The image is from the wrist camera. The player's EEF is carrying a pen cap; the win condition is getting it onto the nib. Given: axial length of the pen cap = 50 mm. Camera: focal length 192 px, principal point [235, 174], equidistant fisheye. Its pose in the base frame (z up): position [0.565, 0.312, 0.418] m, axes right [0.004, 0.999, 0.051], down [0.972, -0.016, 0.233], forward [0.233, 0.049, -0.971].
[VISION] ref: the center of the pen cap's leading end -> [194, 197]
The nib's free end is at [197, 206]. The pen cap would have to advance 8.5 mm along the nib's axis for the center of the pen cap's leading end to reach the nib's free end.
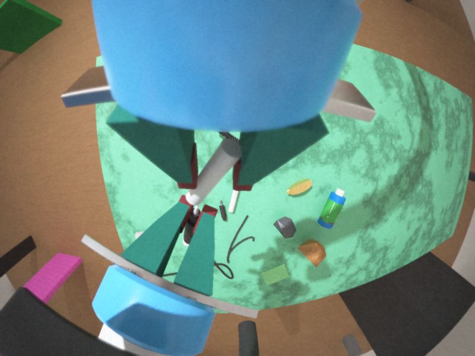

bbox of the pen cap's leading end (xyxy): [185, 189, 202, 205]

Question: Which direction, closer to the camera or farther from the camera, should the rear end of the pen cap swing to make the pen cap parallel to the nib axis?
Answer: closer

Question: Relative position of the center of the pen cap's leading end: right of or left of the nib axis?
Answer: left

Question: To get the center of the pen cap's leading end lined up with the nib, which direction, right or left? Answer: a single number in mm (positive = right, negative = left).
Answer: +3.4

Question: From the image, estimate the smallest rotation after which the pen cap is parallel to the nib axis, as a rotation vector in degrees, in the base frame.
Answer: [9, 1, 10]

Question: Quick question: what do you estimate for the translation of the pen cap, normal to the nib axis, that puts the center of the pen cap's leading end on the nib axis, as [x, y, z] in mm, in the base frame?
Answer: [1.9, 3.0, 1.0]

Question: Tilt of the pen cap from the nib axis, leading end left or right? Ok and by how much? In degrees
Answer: 13° left

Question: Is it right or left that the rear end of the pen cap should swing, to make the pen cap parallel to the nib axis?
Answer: left
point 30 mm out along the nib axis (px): [203, 182]
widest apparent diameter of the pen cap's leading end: 18 px
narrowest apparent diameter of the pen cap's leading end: 14 px

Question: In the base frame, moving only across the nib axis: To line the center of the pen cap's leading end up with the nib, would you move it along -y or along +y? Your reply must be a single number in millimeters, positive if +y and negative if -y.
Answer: +3.0
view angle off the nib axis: 26°
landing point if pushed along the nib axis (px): [192, 203]
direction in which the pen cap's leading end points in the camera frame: [-0.50, 0.54, 0.68]
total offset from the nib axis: 3.7 mm
